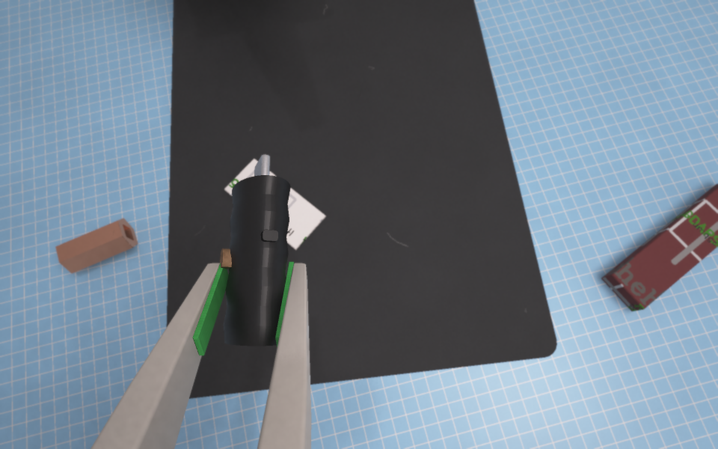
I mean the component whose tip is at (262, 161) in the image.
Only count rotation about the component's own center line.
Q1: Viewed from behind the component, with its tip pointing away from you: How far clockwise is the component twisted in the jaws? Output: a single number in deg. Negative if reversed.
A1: 23
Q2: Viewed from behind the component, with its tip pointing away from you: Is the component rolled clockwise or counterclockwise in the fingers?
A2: clockwise
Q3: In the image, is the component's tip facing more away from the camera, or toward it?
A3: away
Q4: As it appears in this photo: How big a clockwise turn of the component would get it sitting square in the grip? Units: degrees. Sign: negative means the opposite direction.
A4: -23
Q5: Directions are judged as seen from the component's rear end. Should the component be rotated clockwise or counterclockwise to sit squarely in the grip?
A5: counterclockwise
